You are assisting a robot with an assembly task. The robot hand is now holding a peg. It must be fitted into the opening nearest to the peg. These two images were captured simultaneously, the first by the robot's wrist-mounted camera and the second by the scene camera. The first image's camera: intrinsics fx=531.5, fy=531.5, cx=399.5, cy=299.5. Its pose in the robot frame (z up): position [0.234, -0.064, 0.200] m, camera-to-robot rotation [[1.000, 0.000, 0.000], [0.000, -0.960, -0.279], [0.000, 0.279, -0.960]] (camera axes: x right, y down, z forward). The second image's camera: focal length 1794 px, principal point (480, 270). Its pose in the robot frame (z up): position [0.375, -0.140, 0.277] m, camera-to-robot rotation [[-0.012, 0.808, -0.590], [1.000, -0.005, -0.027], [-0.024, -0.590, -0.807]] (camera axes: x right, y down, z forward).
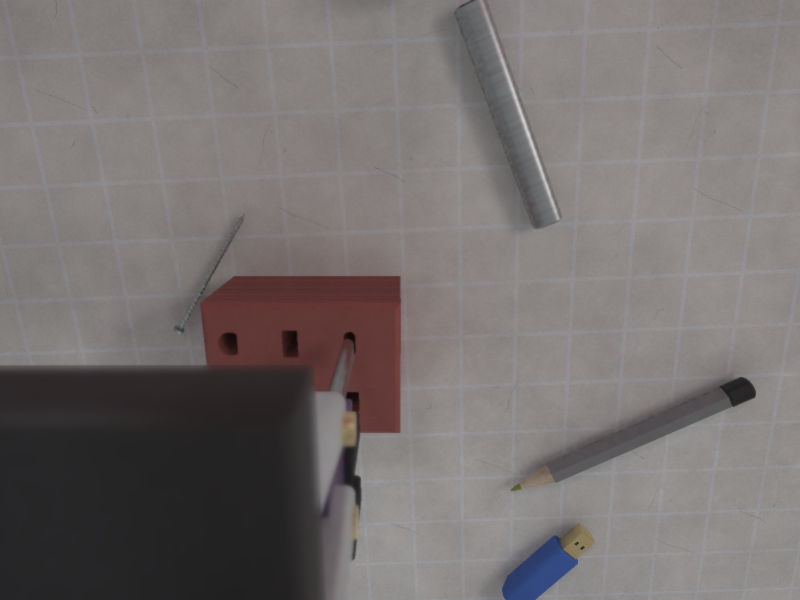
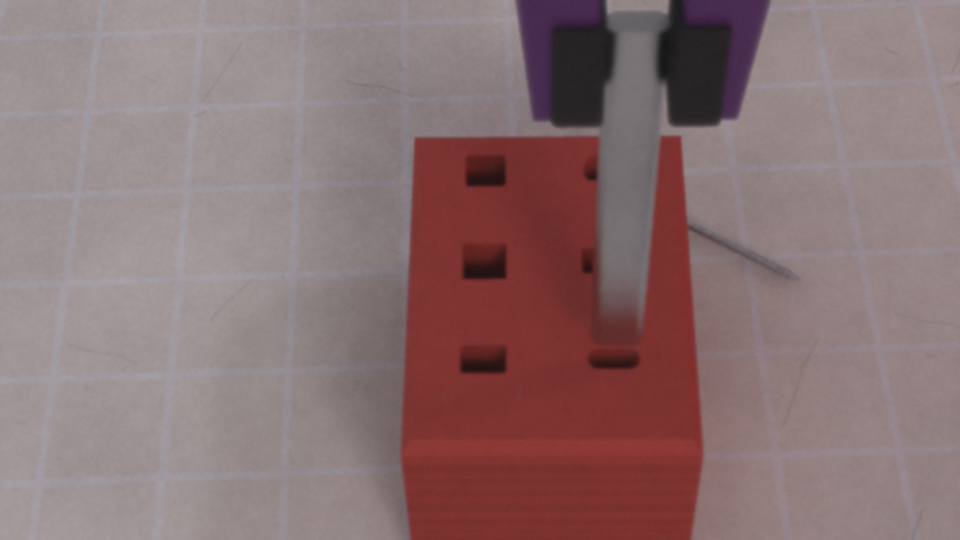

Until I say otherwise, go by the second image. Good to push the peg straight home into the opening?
Yes. It's lined up and straight, so slide it straight in.
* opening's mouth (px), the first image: (349, 343)
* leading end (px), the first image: (347, 351)
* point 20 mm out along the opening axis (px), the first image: (343, 368)
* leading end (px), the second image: (615, 335)
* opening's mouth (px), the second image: (613, 358)
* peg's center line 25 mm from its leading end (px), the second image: (622, 238)
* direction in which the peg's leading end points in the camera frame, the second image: [0.02, 0.59, 0.81]
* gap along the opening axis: 7 mm
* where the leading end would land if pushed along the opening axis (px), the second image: (614, 359)
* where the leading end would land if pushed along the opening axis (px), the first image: (349, 343)
